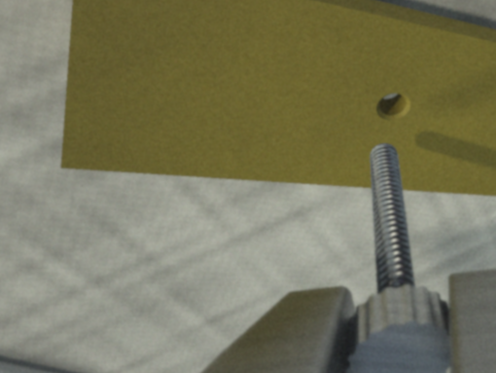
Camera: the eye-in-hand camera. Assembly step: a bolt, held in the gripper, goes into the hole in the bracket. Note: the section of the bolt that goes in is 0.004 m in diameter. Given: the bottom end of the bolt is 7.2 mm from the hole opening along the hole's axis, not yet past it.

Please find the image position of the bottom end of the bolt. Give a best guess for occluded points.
(383, 153)
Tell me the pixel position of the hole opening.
(393, 106)
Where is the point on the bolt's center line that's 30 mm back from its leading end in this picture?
(402, 350)
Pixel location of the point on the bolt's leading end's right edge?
(397, 150)
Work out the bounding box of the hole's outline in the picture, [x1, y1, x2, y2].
[380, 95, 407, 117]
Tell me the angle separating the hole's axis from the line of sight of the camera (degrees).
40°
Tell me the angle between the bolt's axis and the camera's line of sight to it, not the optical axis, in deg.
35°
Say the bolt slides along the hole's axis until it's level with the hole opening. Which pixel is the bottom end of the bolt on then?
(376, 121)
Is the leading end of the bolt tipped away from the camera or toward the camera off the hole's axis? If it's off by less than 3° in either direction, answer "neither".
away
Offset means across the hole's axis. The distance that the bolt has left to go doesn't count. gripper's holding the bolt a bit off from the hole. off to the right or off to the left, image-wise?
to the left
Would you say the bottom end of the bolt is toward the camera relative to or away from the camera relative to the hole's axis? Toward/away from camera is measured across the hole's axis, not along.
away
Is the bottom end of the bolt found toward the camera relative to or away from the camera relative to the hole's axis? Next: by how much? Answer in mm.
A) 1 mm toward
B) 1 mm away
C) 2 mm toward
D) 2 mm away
D
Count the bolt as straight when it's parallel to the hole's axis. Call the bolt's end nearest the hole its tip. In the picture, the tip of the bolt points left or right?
right
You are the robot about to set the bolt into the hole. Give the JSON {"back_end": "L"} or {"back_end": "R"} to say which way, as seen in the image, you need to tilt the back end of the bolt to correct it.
{"back_end": "R"}
